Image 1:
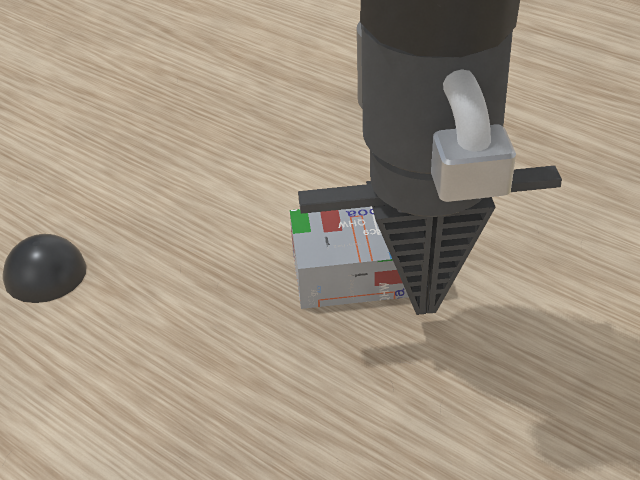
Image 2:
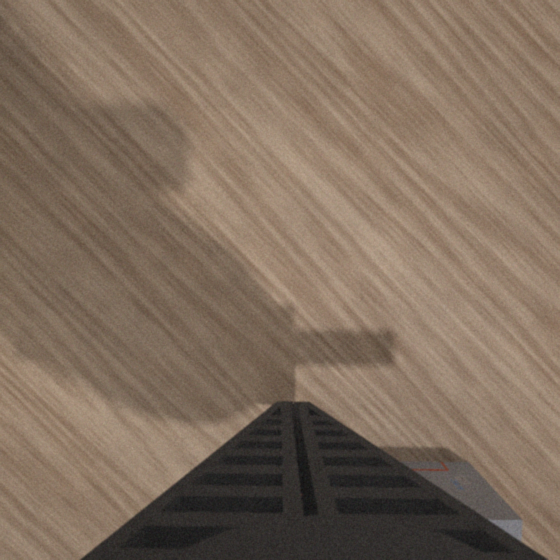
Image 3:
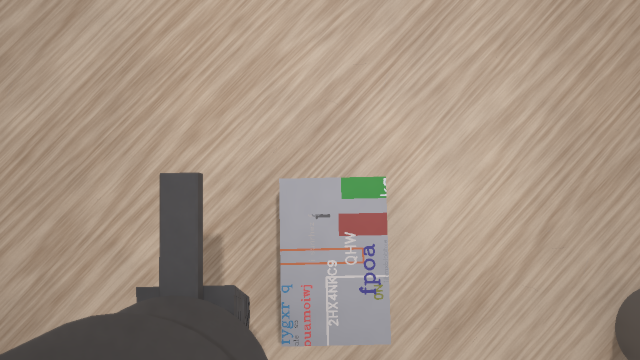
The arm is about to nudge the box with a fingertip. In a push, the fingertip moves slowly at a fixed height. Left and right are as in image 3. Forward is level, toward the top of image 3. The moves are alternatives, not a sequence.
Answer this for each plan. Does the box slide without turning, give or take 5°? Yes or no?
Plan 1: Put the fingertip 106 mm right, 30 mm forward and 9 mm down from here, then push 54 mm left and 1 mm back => Yes
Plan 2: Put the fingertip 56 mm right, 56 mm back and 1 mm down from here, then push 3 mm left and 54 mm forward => Yes
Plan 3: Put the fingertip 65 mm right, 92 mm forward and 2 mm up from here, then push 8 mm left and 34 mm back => Yes
